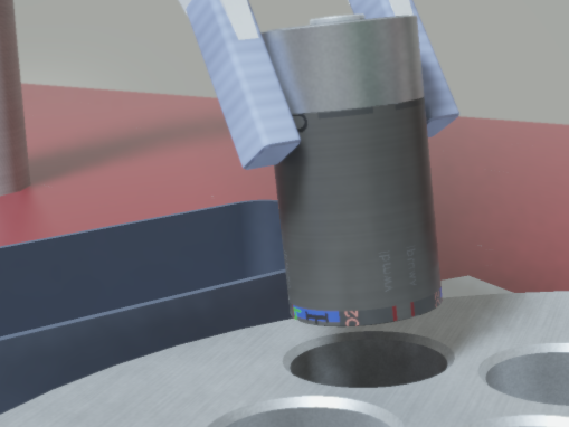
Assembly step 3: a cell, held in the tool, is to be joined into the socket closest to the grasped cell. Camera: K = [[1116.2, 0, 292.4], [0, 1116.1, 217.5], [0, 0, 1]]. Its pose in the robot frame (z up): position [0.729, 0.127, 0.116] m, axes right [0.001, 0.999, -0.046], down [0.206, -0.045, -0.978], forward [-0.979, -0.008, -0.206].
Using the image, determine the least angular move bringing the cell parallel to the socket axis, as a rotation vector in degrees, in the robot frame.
[-4, 3, 0]
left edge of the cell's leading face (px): [290, 314]

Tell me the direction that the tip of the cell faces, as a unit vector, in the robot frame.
[0.05, 0.06, -1.00]
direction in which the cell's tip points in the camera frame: [0.11, 0.98, 0.15]

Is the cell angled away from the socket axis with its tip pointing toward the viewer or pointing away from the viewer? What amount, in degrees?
toward, 3 degrees

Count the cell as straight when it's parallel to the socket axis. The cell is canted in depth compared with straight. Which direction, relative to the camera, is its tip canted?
Toward the camera
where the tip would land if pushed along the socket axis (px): [367, 356]
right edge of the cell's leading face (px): [442, 300]
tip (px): [366, 307]
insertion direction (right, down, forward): [0.05, 0.98, 0.21]

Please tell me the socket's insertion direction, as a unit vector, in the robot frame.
[0.00, 0.00, -1.00]
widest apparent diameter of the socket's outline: 158 px
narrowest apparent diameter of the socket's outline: 52 px

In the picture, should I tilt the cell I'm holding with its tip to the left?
Yes
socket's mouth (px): [368, 357]

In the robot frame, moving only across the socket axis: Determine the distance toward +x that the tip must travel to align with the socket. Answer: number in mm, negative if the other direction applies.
0.3
